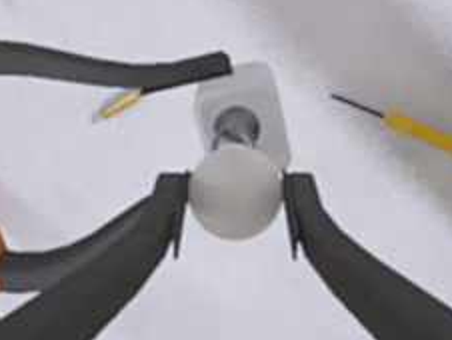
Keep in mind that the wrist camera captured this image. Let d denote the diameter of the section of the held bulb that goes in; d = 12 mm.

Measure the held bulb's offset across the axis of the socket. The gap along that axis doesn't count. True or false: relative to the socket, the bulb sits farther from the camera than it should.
True

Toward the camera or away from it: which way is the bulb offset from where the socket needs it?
Away

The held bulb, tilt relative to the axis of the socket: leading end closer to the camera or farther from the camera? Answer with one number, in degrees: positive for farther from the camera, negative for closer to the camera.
-6

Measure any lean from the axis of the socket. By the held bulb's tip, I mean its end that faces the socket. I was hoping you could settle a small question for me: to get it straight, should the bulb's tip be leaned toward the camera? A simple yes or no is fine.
No
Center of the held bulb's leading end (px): (233, 142)
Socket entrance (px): (237, 128)
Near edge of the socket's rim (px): (237, 106)
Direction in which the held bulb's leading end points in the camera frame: [0.00, -0.47, 0.88]
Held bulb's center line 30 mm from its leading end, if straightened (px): (233, 190)
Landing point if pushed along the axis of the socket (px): (233, 133)
